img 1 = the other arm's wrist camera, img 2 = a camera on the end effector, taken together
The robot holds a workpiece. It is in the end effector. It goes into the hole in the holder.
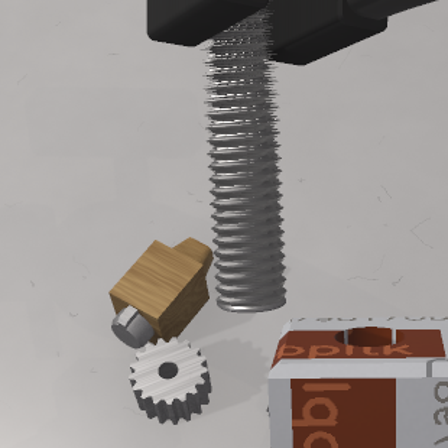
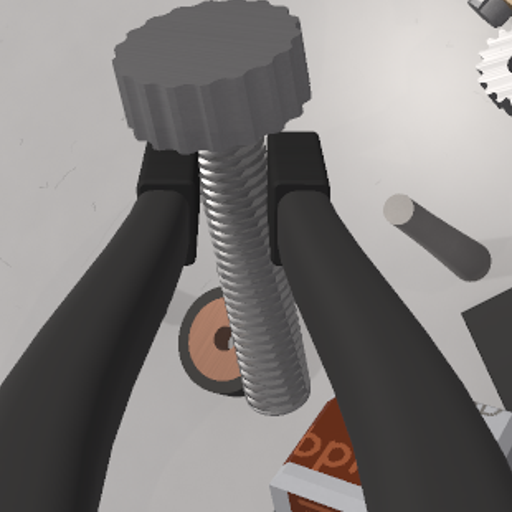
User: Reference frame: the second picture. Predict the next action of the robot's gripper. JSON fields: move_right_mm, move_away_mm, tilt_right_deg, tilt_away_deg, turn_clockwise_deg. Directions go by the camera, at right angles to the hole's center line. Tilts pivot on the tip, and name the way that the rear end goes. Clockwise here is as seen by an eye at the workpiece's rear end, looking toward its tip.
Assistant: {"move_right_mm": 18.8, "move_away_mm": -7.2, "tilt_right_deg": 0, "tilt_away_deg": -1, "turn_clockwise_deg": 0}
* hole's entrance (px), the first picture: x=369, y=336
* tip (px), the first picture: x=251, y=304
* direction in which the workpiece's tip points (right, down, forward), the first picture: [0.02, 0.95, 0.33]
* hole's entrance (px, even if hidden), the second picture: x=395, y=435
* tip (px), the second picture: x=278, y=393
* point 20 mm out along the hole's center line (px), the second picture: x=382, y=347
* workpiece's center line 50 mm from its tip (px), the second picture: x=229, y=154
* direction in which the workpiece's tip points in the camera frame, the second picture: [0.17, 0.87, 0.45]
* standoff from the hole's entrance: 7 mm
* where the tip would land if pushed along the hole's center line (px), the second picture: x=284, y=423
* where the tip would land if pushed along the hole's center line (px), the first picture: x=253, y=345

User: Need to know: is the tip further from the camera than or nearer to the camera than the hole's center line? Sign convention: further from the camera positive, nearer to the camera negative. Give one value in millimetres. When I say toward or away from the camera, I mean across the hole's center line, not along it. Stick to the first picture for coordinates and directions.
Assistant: -4

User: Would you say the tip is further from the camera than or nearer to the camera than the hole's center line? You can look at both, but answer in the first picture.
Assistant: nearer

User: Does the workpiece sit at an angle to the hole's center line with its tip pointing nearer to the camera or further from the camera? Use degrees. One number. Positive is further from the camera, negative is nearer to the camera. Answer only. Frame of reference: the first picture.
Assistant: -0.5
